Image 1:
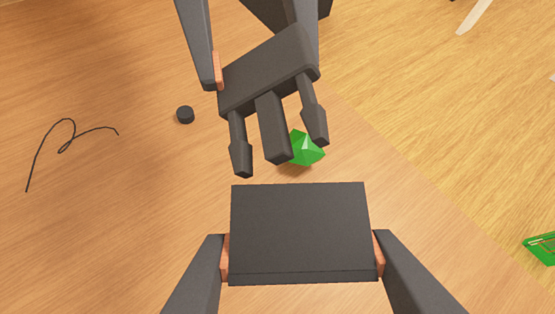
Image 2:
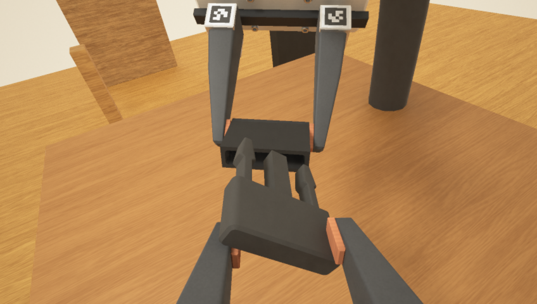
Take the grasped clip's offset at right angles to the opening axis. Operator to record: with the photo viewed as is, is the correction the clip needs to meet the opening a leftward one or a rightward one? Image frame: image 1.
Rightward
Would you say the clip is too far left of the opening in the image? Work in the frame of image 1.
Yes
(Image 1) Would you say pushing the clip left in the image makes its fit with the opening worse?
Yes
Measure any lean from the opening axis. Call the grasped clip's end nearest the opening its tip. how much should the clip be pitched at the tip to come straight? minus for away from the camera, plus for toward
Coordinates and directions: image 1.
-2.8°
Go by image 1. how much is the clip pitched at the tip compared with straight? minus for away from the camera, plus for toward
+2.8°
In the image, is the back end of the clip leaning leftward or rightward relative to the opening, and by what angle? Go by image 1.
Leftward, 8.5°
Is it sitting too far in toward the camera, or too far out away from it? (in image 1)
Too far in toward the camera
